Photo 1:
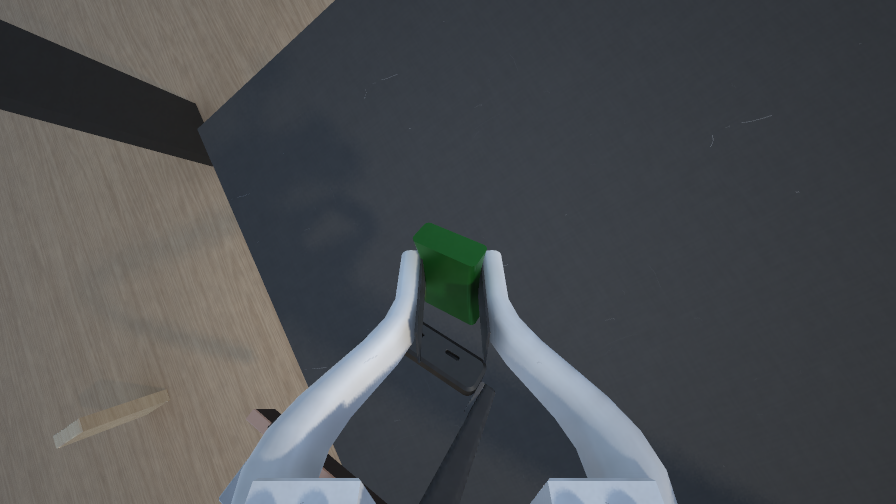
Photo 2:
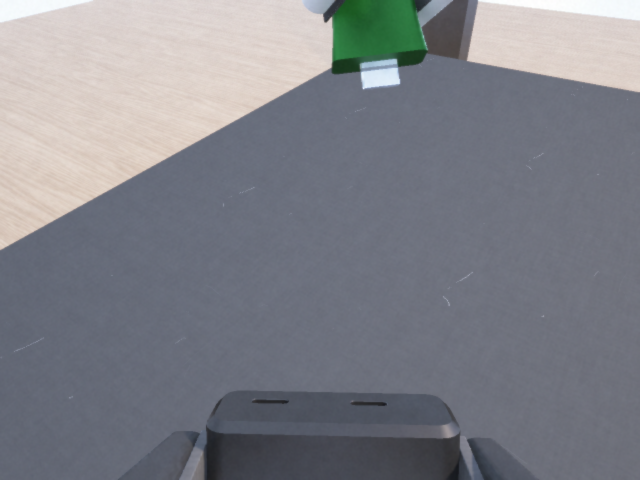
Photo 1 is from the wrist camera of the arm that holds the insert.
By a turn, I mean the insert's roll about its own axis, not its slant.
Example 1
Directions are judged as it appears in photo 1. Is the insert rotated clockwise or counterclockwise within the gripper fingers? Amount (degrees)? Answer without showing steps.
31.6° clockwise
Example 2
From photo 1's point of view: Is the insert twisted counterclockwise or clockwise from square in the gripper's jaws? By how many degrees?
31.6° clockwise
